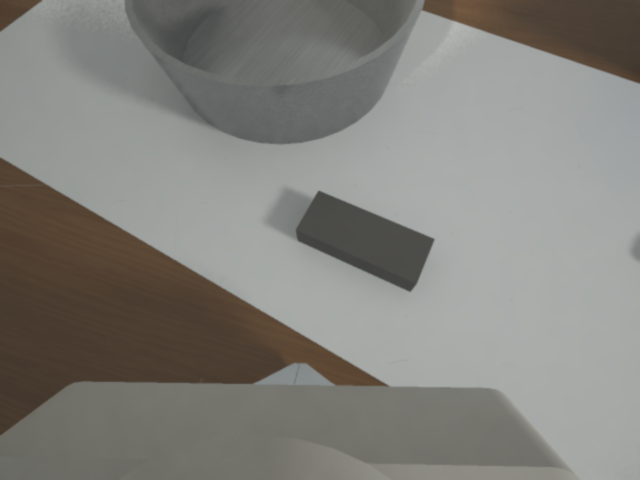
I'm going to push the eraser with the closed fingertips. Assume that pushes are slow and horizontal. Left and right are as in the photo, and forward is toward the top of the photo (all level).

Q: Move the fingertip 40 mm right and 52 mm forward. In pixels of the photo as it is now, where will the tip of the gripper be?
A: (393, 245)

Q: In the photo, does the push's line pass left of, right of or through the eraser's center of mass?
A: Right of it

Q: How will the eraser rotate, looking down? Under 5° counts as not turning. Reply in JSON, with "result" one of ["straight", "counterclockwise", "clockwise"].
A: {"result": "counterclockwise"}

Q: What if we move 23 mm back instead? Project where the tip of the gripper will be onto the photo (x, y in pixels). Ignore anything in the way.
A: (298, 437)

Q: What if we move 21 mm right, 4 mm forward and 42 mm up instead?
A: (365, 343)
